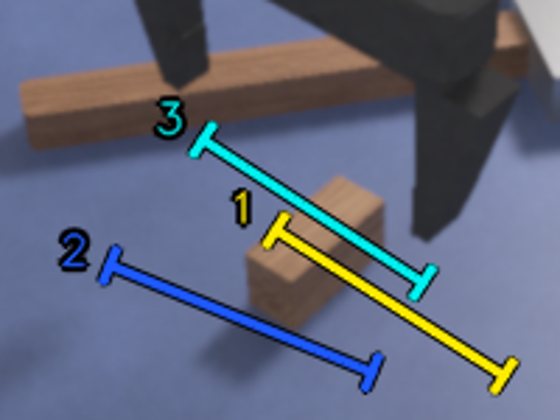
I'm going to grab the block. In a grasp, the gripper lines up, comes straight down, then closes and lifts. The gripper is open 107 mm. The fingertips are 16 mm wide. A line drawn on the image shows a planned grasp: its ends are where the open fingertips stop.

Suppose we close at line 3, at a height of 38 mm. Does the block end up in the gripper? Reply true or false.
false
